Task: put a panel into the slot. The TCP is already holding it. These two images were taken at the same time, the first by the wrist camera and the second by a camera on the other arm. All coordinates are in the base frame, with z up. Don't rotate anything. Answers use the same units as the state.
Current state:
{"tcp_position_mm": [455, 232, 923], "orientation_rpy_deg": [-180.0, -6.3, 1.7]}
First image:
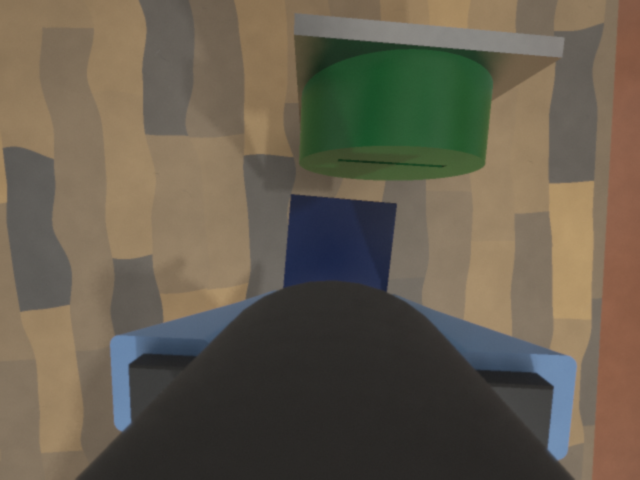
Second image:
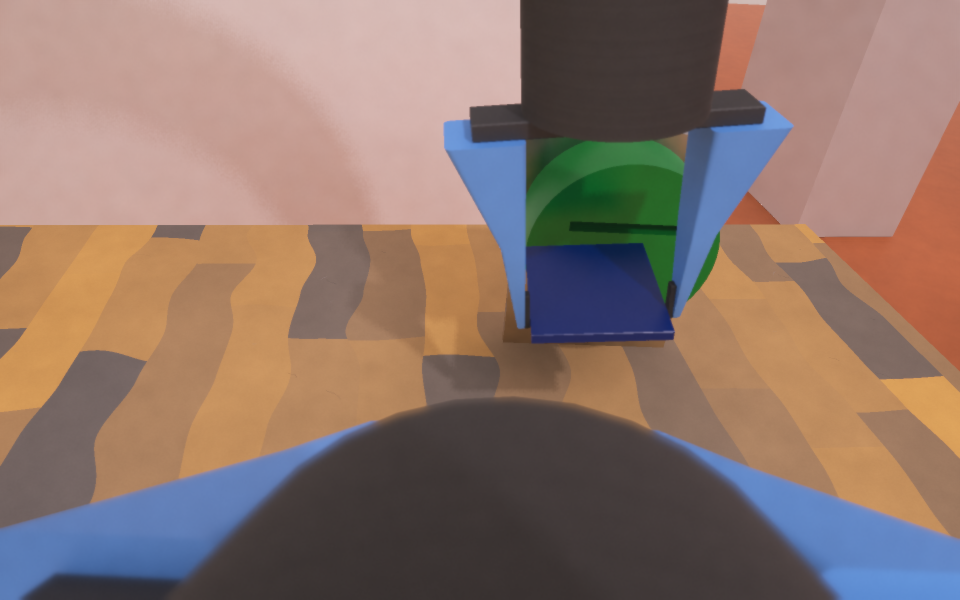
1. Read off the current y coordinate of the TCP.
232 mm

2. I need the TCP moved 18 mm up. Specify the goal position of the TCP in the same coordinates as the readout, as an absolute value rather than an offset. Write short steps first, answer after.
Now at [455, 232, 923]
Move by [0, 0, 18]
x: 455 + 0 = 455
y: 232 + 0 = 232
z: 923 + 18 = 941
Final answer: [455, 232, 941]
